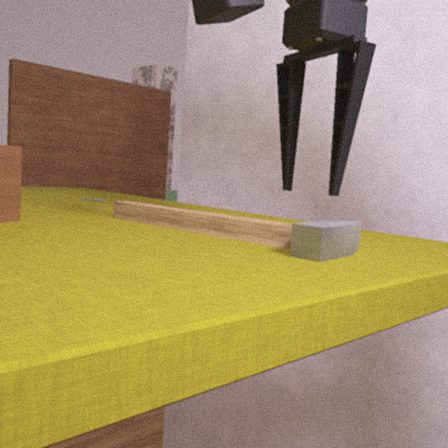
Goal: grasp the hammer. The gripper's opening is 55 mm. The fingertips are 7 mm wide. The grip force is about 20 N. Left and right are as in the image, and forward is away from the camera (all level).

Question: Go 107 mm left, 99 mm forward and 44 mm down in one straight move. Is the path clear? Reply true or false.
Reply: false
